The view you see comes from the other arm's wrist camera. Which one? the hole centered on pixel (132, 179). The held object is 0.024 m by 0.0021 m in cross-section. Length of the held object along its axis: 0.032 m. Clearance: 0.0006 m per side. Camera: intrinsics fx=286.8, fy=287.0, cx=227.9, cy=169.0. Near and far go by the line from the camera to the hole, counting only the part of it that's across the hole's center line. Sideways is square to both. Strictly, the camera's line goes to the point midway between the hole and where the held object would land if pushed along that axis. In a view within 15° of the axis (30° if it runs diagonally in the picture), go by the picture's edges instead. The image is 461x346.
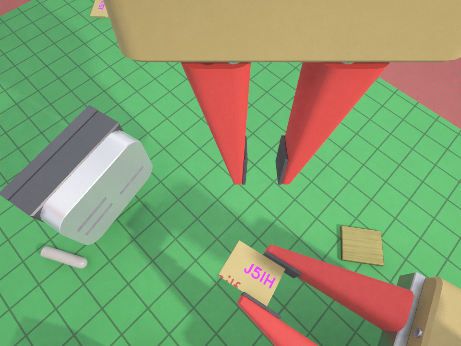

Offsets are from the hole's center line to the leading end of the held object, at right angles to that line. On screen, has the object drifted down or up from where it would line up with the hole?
Down
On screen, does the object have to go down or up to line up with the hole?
Up
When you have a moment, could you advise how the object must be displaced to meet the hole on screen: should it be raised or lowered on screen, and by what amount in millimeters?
Raised, 8.8 mm
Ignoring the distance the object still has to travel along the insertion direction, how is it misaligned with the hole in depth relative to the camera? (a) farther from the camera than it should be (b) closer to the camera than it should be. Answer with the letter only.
b
